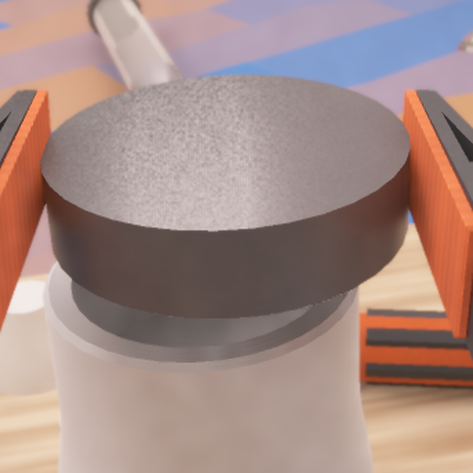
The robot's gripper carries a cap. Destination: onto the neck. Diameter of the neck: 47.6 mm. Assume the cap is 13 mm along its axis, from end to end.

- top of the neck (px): (200,271)
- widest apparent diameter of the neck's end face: 304 px
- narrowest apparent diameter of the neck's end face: 160 px
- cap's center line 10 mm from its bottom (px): (225,157)
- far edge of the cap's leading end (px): (221,146)
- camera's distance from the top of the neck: 15.9 cm
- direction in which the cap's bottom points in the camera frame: [0.05, 0.90, 0.43]
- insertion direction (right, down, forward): [0.06, 0.90, 0.43]
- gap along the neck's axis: 9.8 mm
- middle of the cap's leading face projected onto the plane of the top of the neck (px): (232,277)
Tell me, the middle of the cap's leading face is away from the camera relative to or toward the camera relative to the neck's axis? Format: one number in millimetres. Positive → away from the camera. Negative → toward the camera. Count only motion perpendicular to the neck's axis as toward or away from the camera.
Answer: -2.6
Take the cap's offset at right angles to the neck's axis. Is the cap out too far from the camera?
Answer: No
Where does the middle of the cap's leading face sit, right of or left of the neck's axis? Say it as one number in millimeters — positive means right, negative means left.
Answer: 4.7
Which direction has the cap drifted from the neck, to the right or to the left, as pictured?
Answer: It has drifted to the right.
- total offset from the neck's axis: 5.4 mm
